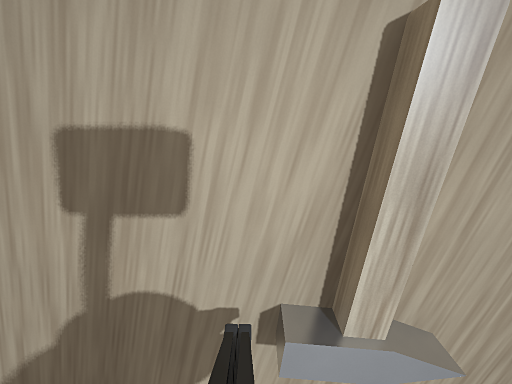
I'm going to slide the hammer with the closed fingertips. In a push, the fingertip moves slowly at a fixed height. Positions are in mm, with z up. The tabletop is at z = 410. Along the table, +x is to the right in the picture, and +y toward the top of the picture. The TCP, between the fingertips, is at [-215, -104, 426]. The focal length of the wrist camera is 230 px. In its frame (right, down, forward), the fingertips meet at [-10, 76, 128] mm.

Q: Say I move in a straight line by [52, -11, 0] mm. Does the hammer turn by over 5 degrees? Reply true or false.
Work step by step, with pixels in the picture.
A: The push goes from [238, 328] to [330, 344].
In the picture, it goes mostly right.
The center of mass is at [351, 332]. Projected to the push's height, it's at [353, 337].
The push's line passes below the center of mass.
Pushing right, below the center of mass, turns it counterclockwise.
Answer: true

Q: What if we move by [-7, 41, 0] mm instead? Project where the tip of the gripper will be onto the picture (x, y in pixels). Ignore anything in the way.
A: [223, 266]
